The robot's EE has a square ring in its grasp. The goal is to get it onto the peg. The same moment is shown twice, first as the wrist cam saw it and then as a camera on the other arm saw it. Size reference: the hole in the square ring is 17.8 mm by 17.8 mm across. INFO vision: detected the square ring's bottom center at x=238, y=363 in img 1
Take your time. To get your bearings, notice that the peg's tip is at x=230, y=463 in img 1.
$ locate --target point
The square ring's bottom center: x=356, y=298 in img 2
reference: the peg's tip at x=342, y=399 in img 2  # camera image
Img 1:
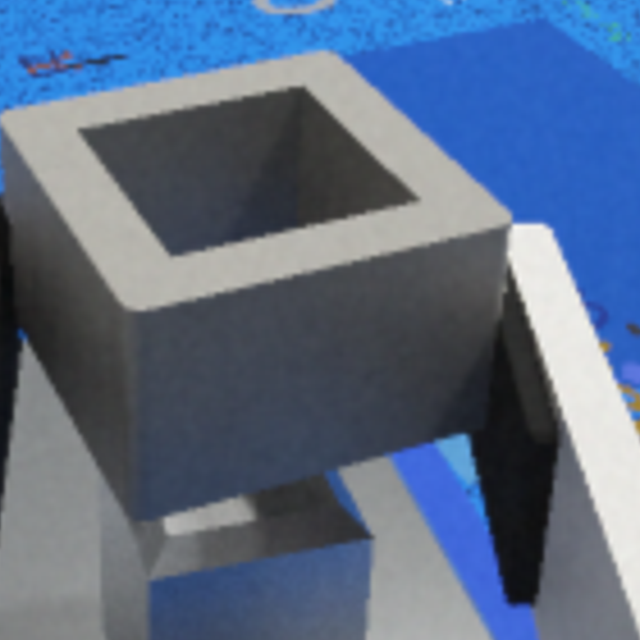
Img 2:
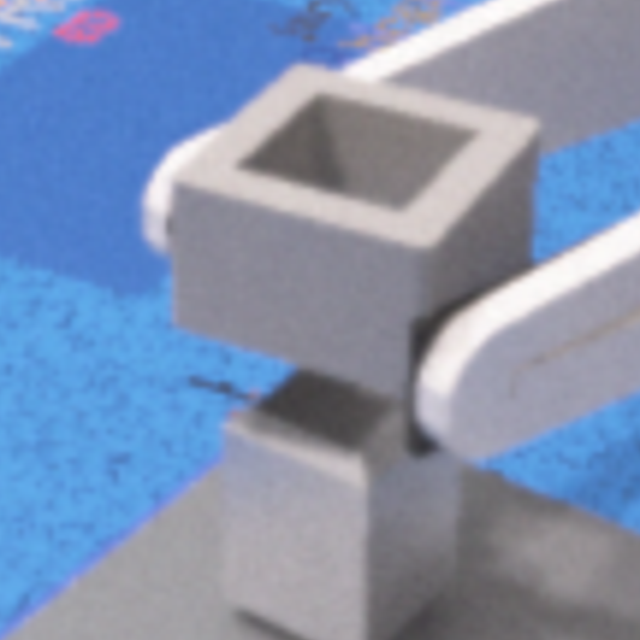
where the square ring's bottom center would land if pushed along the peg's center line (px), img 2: x=354, y=390
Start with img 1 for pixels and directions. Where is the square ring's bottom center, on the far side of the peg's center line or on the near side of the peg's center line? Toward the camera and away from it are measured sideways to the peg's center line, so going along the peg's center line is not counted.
near side
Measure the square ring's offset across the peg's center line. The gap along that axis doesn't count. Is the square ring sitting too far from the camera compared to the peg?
No
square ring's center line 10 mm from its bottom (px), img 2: x=357, y=210
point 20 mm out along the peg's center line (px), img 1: x=234, y=245
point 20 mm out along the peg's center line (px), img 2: x=345, y=227
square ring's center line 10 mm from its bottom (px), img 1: x=240, y=248
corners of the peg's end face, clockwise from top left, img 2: x=249, y=407, x=325, y=346, x=435, y=390, x=361, y=455
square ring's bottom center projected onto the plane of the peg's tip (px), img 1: x=235, y=479
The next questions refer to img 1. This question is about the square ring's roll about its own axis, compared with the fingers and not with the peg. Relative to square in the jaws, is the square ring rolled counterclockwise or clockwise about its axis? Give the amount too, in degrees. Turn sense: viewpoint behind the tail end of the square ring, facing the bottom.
22° counterclockwise
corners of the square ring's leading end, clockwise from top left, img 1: x=5, y=305, x=321, y=233, x=496, y=428, x=131, y=530
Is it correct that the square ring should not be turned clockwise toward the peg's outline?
No
